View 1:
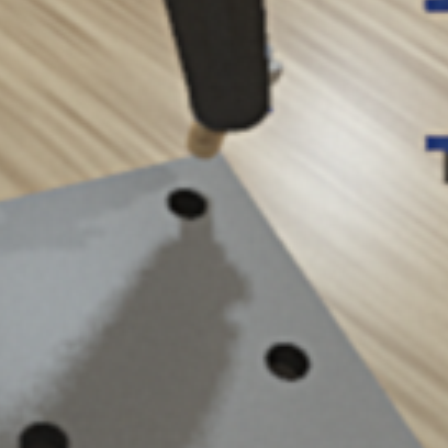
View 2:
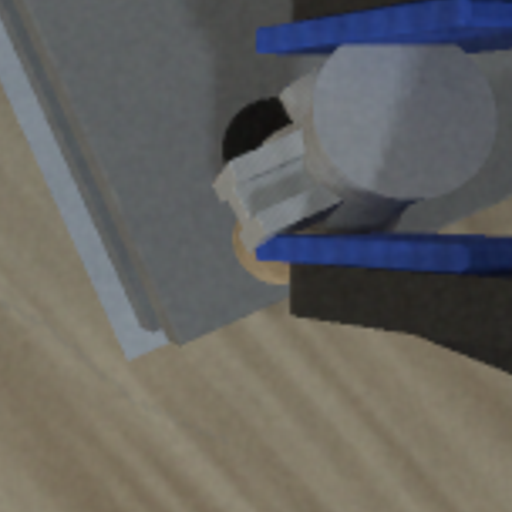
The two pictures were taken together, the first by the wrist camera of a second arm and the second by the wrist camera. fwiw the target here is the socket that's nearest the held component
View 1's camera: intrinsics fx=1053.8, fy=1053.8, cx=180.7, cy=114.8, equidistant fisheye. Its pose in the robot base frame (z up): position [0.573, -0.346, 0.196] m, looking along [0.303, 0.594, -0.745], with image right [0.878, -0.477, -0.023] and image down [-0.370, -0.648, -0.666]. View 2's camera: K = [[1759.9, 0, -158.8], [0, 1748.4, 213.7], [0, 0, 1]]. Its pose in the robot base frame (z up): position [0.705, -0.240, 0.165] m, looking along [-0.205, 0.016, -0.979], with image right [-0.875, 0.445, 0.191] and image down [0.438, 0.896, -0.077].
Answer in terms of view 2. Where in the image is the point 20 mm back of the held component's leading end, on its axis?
[340, 177]
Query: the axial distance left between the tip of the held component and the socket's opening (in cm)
0.99
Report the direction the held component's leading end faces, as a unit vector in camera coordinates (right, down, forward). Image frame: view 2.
[0.00, 0.26, 0.97]
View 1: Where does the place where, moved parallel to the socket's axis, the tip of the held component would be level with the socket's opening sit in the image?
[194, 176]
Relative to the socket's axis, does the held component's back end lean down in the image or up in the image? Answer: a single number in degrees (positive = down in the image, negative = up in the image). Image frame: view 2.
-16
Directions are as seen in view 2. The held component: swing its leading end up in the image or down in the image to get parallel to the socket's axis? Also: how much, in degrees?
16° up
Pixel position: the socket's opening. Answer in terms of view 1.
[187, 203]
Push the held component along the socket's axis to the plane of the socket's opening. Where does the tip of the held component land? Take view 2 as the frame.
[250, 238]
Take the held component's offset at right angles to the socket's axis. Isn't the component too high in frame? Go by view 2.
No
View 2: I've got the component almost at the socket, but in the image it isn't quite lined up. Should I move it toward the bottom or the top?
top
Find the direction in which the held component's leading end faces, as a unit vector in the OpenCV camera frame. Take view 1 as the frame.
[-0.17, 0.52, 0.84]
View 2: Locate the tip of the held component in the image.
[276, 241]
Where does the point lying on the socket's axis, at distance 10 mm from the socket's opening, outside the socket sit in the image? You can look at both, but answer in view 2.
[301, 145]
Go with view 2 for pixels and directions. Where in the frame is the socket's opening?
[273, 148]
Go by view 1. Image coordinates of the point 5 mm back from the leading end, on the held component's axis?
[207, 132]
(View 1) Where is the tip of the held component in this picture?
[202, 144]
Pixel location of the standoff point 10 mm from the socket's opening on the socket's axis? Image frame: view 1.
[195, 171]
